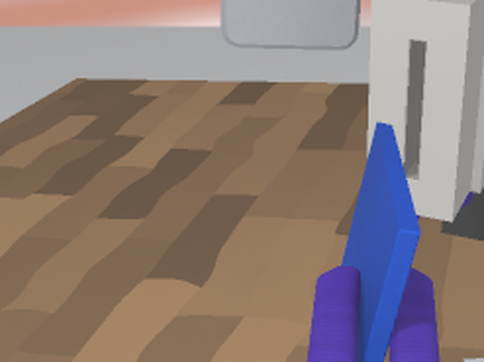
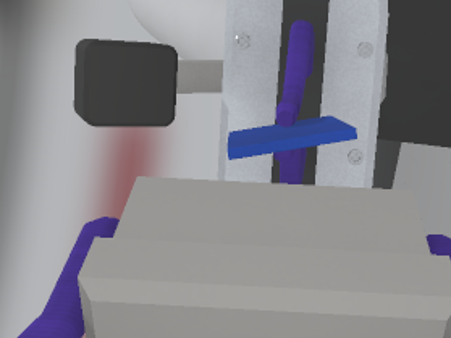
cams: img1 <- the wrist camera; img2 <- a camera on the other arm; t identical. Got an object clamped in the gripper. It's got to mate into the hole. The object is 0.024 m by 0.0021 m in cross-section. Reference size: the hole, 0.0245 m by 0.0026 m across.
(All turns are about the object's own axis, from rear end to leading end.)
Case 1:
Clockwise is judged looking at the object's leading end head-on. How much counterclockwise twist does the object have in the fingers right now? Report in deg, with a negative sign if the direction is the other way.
13
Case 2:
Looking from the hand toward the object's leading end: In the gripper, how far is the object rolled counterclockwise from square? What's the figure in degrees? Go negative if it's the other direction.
-13
